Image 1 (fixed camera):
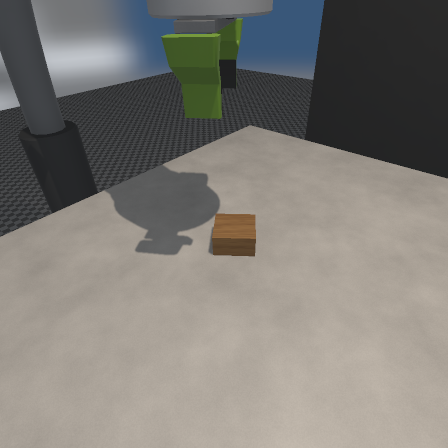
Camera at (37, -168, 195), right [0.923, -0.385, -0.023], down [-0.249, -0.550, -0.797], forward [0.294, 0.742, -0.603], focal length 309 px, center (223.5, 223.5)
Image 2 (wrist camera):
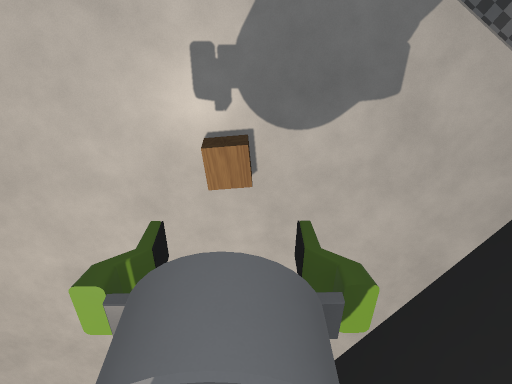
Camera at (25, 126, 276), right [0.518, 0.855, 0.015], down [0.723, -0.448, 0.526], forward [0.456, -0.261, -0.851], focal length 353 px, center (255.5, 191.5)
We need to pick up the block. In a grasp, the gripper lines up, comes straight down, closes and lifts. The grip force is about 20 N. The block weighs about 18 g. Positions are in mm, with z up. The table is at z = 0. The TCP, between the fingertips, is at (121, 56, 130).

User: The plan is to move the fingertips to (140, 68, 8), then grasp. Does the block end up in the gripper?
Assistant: No
